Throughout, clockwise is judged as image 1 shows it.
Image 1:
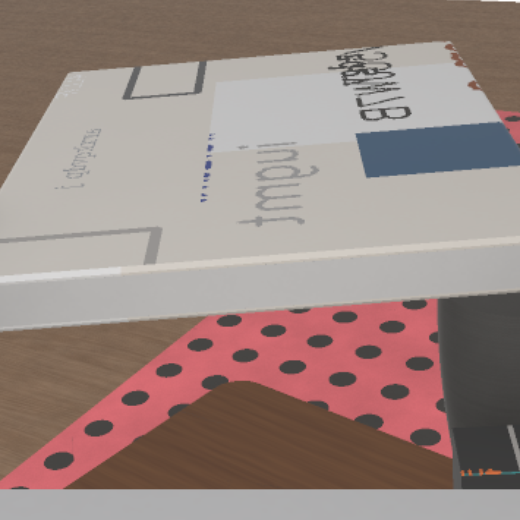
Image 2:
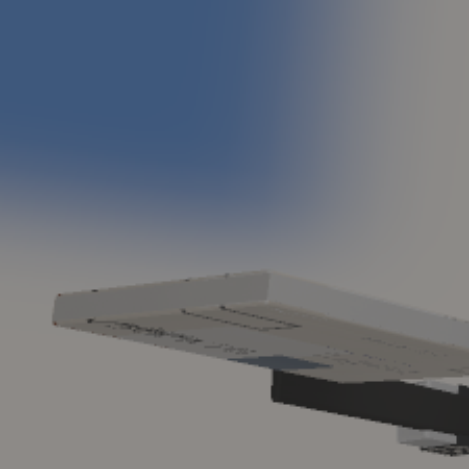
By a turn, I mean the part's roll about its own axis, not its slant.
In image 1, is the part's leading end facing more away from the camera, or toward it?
away

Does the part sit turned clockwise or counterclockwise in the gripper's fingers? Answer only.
counterclockwise
